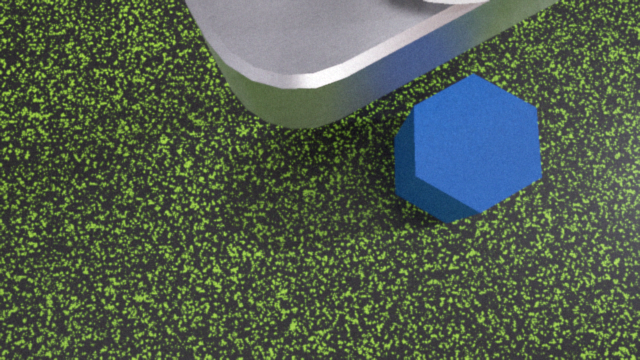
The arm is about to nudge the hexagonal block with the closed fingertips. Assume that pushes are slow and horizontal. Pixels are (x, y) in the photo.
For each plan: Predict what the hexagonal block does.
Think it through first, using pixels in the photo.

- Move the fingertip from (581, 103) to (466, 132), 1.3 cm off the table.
Center of mass: (458, 155)
Looking along the push, its line passes 1.0 cm right of the center of mass.
Pushing on the right turns it counterclockwise.
Answer: It slides, and turns counterclockwise by about 35° (seen from above).
